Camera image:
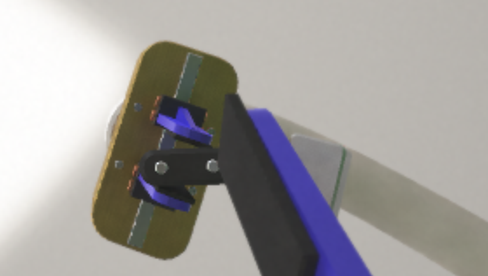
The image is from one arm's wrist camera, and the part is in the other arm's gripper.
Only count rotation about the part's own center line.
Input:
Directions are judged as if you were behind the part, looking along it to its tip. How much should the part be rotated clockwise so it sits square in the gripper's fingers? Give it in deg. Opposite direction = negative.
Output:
-22.1

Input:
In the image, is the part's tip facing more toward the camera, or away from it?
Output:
toward

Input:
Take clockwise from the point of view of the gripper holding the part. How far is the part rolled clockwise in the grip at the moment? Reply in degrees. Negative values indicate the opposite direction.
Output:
22.1

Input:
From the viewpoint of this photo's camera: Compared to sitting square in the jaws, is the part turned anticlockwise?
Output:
yes

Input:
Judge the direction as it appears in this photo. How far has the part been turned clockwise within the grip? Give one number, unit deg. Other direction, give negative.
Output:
-22.1
